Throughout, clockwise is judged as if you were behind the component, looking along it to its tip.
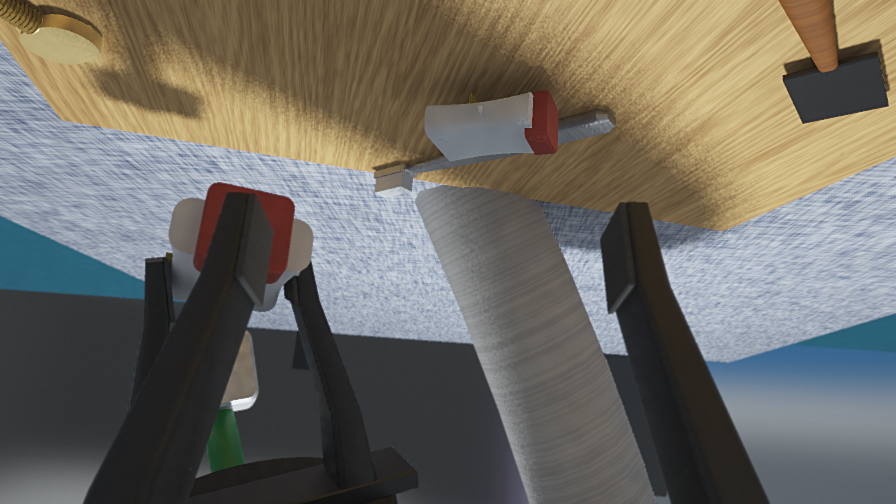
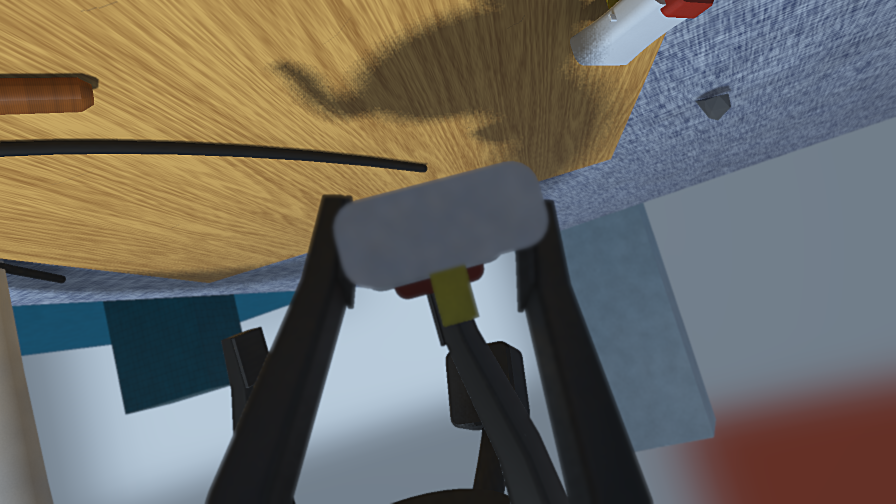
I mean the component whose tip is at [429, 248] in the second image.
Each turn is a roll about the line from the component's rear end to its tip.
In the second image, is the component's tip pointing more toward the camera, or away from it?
Away
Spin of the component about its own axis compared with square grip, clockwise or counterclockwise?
Counterclockwise
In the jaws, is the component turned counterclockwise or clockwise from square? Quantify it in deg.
16.6 degrees counterclockwise
